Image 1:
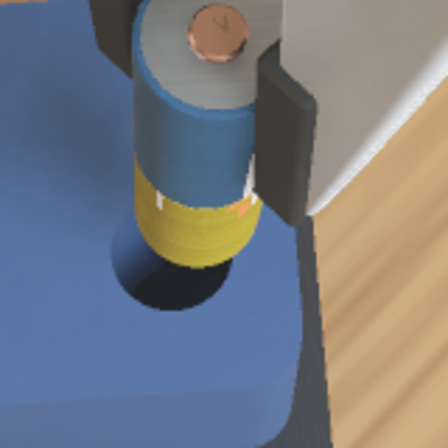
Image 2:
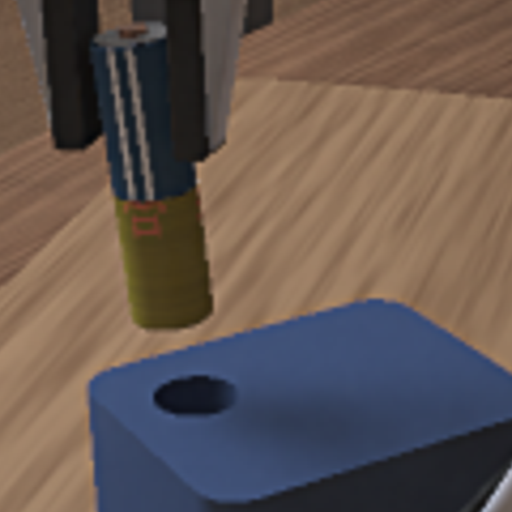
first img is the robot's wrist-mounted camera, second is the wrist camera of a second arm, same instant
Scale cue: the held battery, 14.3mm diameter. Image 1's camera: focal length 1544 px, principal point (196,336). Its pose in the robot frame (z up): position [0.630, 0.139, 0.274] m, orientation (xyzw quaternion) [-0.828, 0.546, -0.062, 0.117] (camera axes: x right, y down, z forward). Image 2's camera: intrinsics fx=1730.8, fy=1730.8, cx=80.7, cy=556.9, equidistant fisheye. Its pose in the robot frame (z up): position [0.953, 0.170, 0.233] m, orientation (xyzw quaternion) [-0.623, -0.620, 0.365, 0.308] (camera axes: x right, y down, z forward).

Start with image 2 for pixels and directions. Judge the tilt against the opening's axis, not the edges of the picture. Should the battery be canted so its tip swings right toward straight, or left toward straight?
Left
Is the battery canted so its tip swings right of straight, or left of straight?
Right
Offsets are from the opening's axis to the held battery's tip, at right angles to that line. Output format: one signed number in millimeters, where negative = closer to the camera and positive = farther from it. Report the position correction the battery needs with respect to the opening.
1.3
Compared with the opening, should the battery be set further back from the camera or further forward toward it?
Further back
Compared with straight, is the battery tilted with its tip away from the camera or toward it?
It's tilted with its tip toward the camera.
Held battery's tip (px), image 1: (197,207)
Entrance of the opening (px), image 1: (171,252)
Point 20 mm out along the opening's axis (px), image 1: (164,196)
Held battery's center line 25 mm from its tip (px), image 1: (205,135)
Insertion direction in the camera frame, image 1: [0.03, 0.26, 0.97]
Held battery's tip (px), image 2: (173,315)
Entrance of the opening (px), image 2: (196,395)
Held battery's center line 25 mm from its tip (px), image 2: (153,178)
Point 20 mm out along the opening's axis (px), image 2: (191,293)
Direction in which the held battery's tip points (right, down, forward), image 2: [0.15, 0.85, 0.51]
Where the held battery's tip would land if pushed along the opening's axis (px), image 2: (177,400)
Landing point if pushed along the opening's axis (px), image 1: (200,252)
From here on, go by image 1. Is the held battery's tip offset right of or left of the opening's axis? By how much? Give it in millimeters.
3.5 mm right
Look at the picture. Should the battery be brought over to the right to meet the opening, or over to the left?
left
